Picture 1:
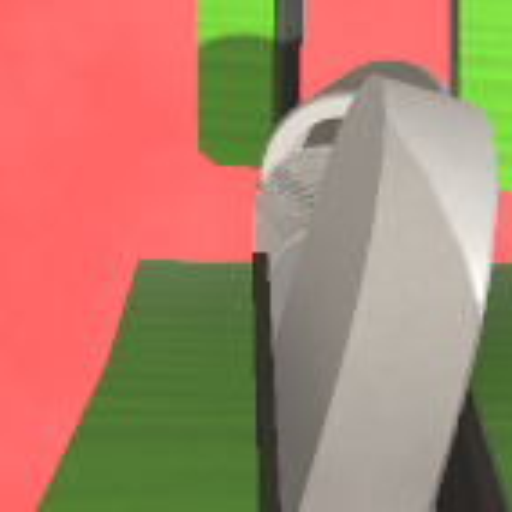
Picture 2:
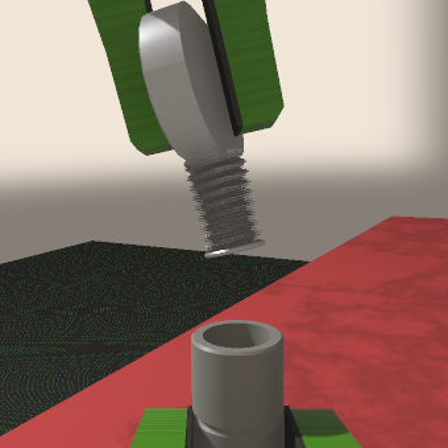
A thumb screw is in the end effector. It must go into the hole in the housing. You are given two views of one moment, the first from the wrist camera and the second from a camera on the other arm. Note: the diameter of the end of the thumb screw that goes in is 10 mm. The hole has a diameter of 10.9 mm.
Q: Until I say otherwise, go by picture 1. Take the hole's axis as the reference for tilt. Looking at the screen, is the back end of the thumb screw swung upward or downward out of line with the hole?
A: downward
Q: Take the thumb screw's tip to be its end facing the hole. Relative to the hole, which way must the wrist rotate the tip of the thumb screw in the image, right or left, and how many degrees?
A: Right, 11 degrees
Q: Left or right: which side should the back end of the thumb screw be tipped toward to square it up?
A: Left
